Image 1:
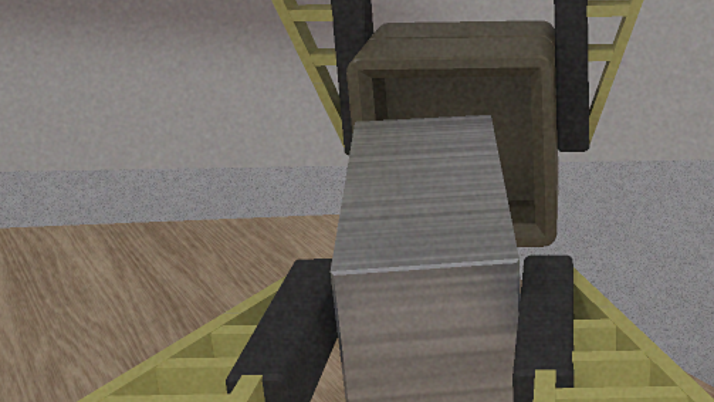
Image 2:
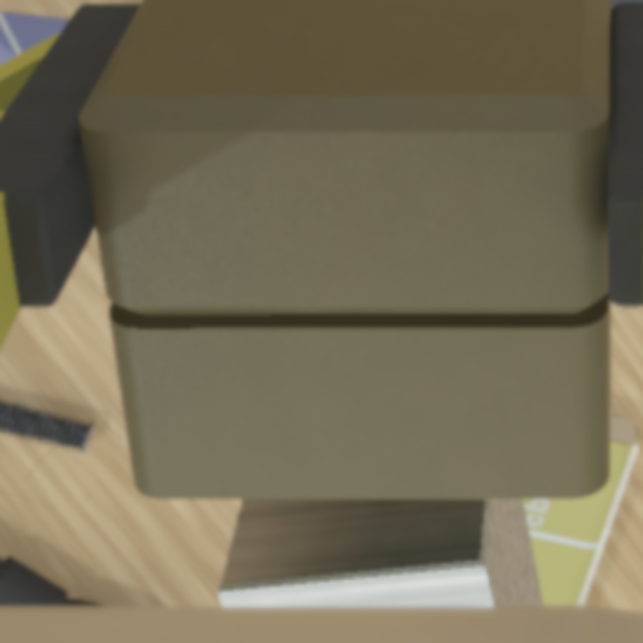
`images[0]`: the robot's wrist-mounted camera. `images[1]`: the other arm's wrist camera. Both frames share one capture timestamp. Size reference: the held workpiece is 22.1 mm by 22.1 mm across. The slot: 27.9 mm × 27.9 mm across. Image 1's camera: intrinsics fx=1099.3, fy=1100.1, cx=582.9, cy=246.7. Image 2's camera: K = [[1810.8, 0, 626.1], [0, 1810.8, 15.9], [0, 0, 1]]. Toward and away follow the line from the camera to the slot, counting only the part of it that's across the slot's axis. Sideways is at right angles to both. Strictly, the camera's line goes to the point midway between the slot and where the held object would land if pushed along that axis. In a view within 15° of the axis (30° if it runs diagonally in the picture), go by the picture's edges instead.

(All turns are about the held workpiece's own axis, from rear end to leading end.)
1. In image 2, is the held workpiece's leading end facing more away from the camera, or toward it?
toward
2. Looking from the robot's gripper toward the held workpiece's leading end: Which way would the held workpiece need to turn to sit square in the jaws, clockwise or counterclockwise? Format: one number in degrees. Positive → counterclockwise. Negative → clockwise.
0.1
